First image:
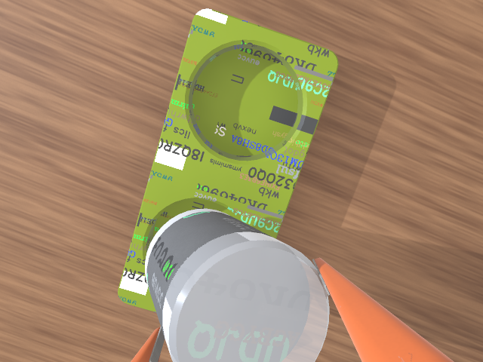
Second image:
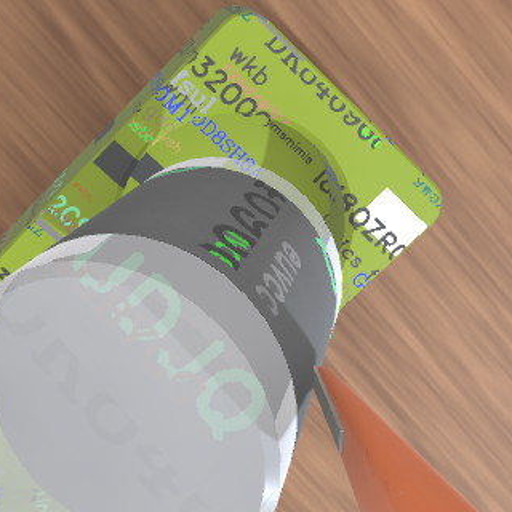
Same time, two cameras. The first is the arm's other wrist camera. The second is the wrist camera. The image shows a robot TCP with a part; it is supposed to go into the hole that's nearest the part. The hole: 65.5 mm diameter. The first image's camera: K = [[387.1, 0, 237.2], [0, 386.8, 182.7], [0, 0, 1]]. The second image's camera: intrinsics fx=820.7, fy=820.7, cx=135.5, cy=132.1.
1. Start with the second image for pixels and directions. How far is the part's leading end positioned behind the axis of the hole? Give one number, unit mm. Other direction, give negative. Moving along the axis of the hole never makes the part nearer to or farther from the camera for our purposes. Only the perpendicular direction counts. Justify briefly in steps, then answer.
The second image: leading end at (222, 270), hole at (232, 226)
The first image: leading end at (200, 262), hole at (198, 252)
Let g be the gap along the axis, d the offset away from the second image's camera, and s the offset to the right in the second image
s ≈ -6.0 mm
In the second image it looks 9.8 mm out along the axis: 0.34 g + 0.94 d + 0.03 s = 9.8
In the first image it looks 5.2 mm out along the axis: 0.4 g - 0.49 d + 0.78 s = 5.2
Solving: g = 26.1 mm, d = 1.2 mm
Final answer: +1.2
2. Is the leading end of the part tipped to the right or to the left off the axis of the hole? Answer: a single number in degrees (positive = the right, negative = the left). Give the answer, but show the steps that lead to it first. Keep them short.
Leading end at (222, 270)
50 mm back along its center line: (159, 354)
If it were straight, that would be at (249, 367)
The difference has a component of 82.1 px to the left
At about 5.03 px/mm, that's 82.1 / 5.03 = 16.3 mm
Its tail end leans asin(16.3 / 50) = 19° that way, so its leading end points to the right
Final answer: +19
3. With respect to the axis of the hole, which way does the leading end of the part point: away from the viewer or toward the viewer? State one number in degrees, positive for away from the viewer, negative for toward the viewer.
+8
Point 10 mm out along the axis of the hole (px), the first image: (197, 258)
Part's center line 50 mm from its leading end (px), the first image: (228, 294)
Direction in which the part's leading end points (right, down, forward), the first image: [-0.32, -0.08, 0.94]
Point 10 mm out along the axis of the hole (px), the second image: (236, 238)
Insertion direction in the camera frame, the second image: [0.00, -0.22, 0.98]
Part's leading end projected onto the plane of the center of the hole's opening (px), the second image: (213, 235)
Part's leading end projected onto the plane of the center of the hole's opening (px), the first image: (204, 244)
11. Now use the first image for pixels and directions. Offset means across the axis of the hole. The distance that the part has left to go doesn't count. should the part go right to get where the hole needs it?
no
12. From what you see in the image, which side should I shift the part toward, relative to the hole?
The left
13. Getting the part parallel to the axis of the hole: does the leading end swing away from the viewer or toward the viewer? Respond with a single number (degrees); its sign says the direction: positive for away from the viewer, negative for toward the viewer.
-12
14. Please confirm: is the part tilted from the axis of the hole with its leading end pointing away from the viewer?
Yes
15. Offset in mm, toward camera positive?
5.6 mm
